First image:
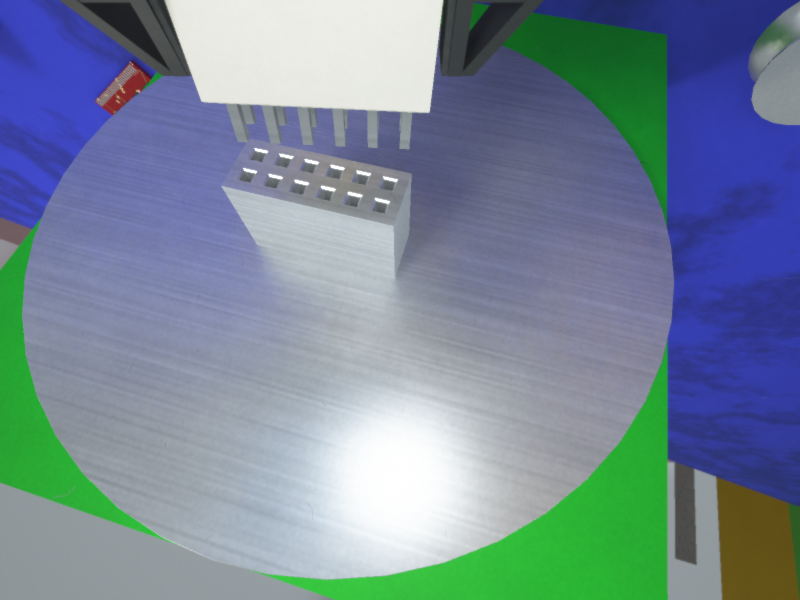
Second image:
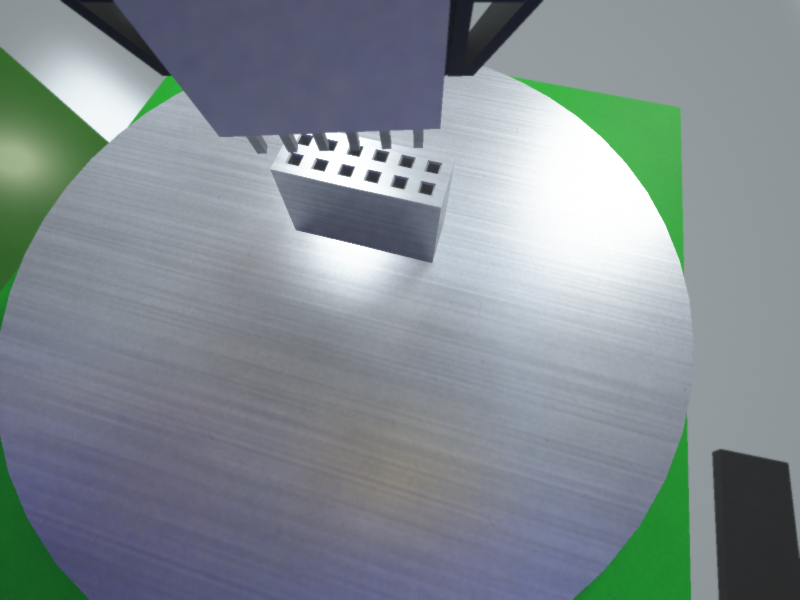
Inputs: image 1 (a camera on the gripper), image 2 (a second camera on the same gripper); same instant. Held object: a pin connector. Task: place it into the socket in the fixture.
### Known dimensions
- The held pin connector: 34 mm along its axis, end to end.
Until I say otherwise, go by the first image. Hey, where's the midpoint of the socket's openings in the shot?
[317, 179]
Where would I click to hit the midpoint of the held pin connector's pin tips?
[326, 133]
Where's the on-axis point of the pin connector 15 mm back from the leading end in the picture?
[315, 28]
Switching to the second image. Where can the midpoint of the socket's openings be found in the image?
[363, 163]
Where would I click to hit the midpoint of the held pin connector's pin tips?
[340, 133]
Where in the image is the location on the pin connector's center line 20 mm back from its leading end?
[305, 19]
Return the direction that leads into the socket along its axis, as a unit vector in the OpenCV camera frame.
[0.00, 0.41, 0.91]
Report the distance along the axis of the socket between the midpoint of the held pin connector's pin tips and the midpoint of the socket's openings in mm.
9 mm
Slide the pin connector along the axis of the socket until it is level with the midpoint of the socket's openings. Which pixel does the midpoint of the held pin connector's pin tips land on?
[346, 171]
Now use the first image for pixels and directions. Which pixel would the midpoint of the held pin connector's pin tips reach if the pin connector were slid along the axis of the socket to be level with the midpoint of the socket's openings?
[334, 171]
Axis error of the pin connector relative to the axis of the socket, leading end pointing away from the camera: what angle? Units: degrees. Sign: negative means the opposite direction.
-10
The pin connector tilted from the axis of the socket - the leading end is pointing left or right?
left
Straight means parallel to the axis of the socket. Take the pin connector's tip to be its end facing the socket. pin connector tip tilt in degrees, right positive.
-6
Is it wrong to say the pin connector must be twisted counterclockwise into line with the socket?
Yes
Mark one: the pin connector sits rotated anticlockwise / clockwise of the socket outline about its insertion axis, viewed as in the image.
anticlockwise
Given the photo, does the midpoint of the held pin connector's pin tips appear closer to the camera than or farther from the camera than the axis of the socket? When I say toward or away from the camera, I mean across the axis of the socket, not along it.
farther
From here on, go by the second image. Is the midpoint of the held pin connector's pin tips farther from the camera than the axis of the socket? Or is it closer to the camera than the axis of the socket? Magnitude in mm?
closer, 1 mm
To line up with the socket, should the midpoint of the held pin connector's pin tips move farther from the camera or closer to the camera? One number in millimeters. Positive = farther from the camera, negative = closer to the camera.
1
